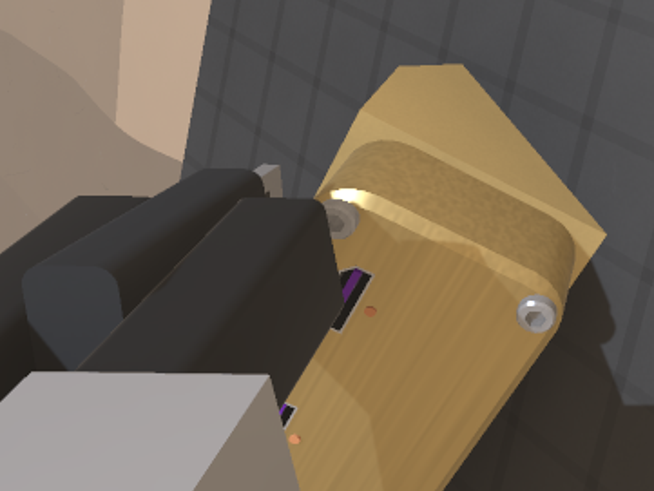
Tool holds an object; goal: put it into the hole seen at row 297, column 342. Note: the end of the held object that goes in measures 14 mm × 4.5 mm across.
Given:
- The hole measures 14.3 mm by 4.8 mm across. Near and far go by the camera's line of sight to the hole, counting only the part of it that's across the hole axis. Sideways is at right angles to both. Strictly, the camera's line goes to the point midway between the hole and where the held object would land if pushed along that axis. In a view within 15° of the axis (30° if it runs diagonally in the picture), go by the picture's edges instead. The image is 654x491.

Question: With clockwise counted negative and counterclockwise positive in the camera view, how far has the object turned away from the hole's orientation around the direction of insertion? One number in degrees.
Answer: +31.5°
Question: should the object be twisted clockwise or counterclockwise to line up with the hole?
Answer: clockwise
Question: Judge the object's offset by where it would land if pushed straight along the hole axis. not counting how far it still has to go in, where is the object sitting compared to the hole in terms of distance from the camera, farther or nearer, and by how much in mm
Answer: nearer, 12 mm
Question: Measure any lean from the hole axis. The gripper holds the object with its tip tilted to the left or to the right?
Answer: The tip is tilted to the right.
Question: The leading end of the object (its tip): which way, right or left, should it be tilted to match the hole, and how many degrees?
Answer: Left, 6.7°
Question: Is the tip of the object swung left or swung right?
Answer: It's swung right.
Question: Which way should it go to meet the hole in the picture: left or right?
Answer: Right
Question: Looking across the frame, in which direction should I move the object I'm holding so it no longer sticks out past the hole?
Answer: To the right.
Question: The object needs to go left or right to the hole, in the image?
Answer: Right
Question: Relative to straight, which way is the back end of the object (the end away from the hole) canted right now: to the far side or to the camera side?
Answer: Camera side
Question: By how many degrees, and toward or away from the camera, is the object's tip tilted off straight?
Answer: 7.8 degrees, away from the camera.
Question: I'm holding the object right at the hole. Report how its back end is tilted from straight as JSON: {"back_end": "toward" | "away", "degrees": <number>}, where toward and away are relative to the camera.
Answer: {"back_end": "toward", "degrees": 7.8}
